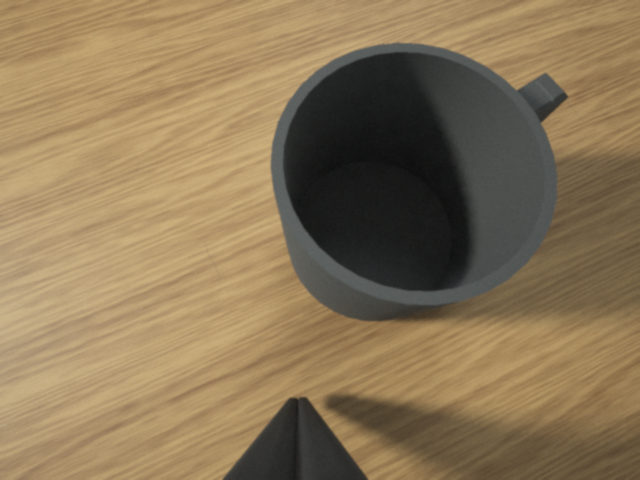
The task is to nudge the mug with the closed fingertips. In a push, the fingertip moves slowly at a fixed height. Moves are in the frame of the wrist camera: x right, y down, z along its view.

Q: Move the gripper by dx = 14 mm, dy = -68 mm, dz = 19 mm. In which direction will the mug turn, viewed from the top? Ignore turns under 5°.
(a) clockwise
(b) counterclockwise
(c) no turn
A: a

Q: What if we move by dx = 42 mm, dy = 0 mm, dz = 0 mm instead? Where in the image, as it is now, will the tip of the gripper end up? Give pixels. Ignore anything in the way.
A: [400, 402]

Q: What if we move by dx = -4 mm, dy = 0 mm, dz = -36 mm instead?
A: [278, 453]

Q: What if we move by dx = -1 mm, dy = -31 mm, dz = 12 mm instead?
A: [297, 320]
